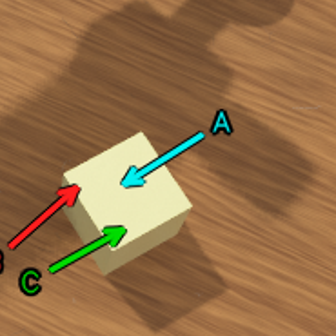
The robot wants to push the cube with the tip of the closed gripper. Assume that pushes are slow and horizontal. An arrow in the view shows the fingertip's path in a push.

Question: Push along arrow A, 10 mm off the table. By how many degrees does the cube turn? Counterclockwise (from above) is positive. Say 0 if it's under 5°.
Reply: 27
